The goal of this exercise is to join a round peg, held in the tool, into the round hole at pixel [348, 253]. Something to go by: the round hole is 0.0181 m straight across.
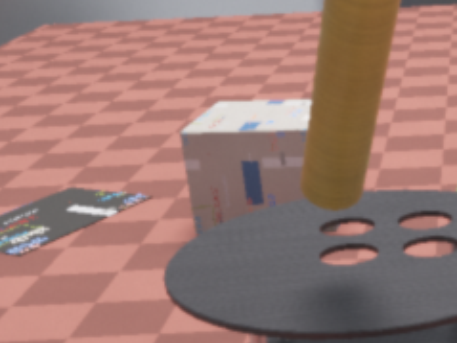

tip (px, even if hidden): (331,189)
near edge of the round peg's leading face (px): (330,209)
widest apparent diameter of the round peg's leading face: 54 px
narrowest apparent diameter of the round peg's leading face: 40 px
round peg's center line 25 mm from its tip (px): (341,126)
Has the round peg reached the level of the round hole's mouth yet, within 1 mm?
no
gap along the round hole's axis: 2.6 cm
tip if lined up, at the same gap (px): (340,169)
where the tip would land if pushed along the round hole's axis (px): (340,277)
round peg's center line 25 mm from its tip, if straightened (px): (321,100)
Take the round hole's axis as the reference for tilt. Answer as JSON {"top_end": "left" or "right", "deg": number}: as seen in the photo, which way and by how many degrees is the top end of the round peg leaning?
{"top_end": "right", "deg": 10}
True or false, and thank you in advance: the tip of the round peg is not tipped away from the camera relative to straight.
False
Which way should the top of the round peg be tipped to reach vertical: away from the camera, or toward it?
away
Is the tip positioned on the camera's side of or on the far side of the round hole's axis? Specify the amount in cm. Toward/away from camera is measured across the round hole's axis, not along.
1.9 cm to the camera's side
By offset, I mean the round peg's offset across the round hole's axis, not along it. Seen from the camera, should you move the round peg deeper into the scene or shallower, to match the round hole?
Deeper
